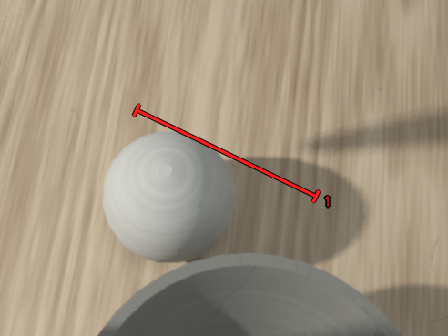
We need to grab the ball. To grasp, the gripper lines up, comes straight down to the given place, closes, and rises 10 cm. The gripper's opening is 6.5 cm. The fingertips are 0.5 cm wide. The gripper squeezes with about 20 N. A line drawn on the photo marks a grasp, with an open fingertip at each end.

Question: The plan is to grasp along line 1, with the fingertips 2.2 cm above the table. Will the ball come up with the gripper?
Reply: No
